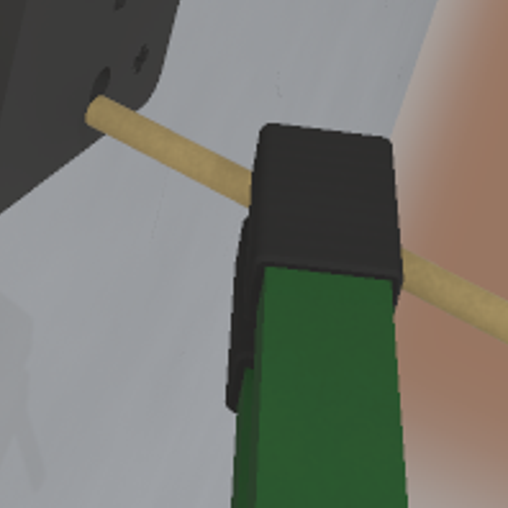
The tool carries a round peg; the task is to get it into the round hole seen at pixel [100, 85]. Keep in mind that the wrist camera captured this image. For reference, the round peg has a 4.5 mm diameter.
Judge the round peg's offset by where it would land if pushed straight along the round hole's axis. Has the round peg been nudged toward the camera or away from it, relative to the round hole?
Toward it
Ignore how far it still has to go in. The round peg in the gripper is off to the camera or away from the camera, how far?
To the camera, 3.4 mm.
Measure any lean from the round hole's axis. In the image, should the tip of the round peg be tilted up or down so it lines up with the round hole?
down
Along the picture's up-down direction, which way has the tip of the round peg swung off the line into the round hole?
Upward
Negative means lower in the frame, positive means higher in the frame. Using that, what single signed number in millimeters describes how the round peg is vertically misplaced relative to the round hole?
-3.4 mm
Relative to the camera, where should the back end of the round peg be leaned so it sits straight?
Away from the camera
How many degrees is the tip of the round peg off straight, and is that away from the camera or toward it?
10°, away from the camera
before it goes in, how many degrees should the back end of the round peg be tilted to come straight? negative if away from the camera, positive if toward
-10°
